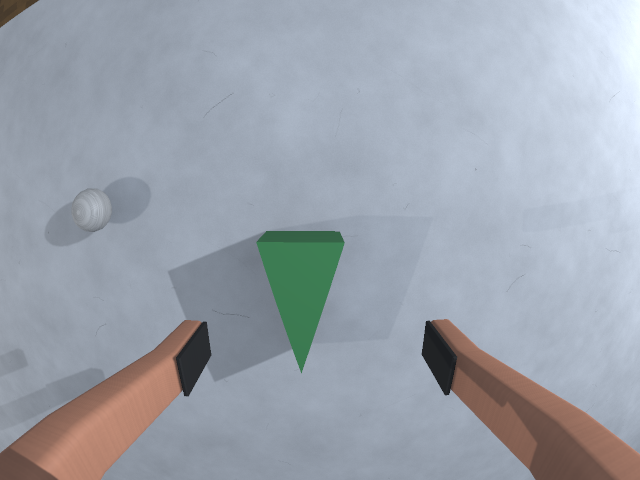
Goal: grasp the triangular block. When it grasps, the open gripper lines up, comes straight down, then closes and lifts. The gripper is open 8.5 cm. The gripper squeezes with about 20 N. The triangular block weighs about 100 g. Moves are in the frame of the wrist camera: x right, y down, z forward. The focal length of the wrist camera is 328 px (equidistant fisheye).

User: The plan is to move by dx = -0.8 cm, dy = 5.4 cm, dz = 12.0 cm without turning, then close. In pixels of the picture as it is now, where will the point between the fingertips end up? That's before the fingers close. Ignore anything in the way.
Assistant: (307, 360)

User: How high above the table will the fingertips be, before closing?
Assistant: 2.0 cm

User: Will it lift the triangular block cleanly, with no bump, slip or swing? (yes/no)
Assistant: yes

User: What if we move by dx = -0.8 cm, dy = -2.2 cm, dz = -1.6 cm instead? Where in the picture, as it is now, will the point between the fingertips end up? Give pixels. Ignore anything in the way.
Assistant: (291, 293)

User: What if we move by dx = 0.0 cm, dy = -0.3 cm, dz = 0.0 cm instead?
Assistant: (316, 334)
